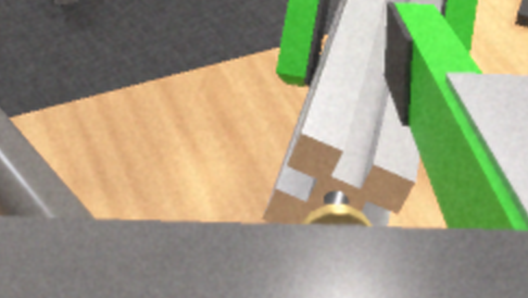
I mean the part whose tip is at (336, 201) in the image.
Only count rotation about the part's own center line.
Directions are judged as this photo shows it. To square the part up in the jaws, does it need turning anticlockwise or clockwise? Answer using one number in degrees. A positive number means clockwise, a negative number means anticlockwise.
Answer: -16
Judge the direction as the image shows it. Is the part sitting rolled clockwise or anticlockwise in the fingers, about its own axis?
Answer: Clockwise
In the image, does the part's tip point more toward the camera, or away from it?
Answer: Toward
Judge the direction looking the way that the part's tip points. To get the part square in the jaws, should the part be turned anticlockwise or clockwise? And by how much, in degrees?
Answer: Clockwise, 16°
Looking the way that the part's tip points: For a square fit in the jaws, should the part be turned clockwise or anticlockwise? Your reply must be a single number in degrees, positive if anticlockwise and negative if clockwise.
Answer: -16
